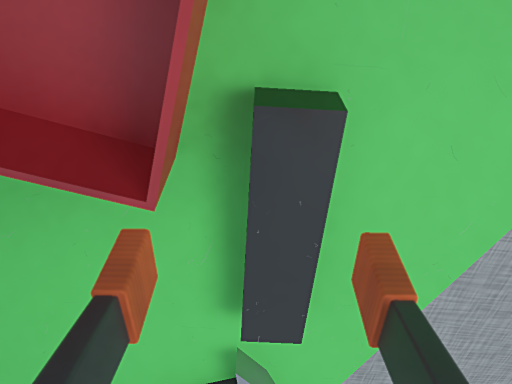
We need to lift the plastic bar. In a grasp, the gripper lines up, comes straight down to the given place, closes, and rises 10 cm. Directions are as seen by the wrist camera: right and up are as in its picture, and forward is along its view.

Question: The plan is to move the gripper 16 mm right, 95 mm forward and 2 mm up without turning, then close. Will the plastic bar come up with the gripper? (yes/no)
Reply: yes

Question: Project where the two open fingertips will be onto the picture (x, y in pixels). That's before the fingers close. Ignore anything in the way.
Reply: [224, 223] and [339, 225]

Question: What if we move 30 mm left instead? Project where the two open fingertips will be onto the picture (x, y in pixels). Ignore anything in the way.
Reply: [63, 254] and [264, 257]

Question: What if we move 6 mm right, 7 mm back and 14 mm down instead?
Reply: [166, 304] and [378, 307]

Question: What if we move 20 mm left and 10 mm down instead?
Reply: [94, 285] and [294, 288]
